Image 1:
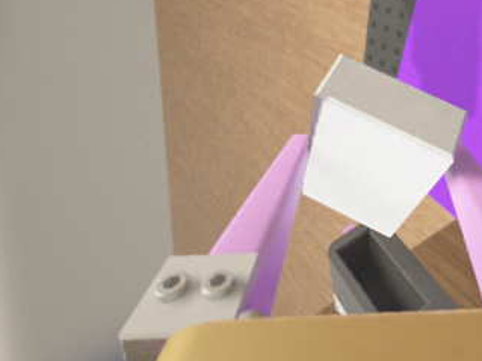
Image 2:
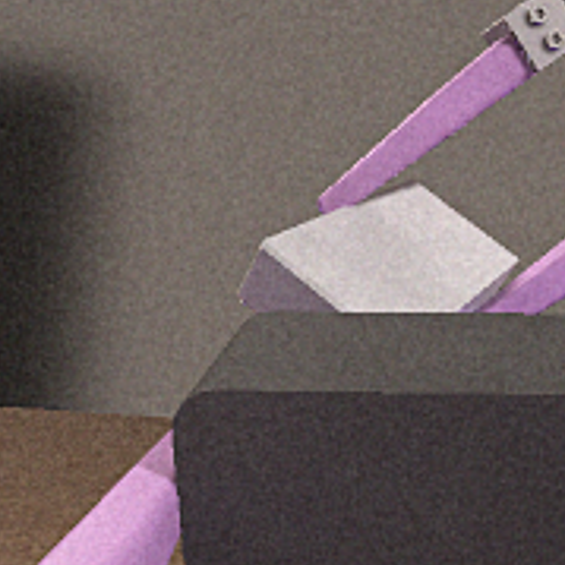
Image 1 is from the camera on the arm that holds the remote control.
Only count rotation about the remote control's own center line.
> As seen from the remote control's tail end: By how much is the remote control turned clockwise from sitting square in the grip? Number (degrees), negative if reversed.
25
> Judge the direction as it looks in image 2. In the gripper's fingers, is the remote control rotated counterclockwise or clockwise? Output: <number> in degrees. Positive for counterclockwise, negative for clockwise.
25
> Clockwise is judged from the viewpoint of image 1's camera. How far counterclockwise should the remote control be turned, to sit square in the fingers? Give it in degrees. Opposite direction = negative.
25
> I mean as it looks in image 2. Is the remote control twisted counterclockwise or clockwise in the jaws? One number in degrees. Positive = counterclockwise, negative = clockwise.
25
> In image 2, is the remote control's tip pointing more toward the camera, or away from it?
toward
